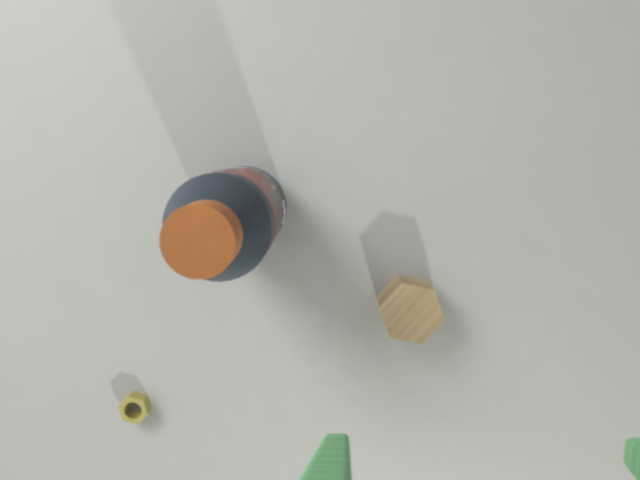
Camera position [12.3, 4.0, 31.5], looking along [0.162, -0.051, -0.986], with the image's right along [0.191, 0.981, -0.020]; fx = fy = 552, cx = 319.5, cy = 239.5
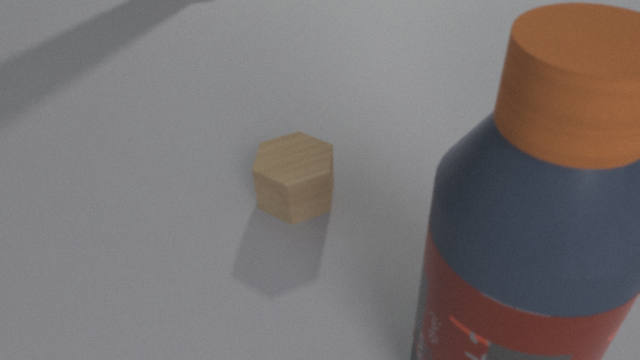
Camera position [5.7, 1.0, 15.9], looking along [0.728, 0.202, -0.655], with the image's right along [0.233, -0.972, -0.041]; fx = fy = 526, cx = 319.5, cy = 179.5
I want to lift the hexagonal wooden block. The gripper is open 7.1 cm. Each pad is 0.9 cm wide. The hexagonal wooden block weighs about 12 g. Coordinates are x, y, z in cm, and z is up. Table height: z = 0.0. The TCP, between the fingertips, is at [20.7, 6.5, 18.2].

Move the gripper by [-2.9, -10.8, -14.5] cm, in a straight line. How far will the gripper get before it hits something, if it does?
All the way

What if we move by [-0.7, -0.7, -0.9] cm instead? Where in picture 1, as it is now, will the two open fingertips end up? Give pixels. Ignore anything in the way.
[316, 410] and [577, 413]
